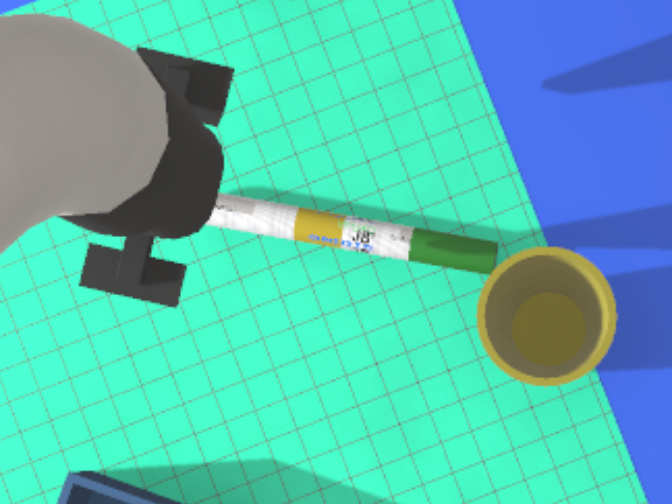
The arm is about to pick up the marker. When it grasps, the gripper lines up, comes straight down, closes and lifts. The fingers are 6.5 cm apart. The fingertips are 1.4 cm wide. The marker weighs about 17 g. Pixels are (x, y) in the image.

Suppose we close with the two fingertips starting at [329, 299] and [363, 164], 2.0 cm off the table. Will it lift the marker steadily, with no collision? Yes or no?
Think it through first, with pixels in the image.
Way in: clear.
Between the pads: nothing. They close 0.4 cm short of it.
Answer: No
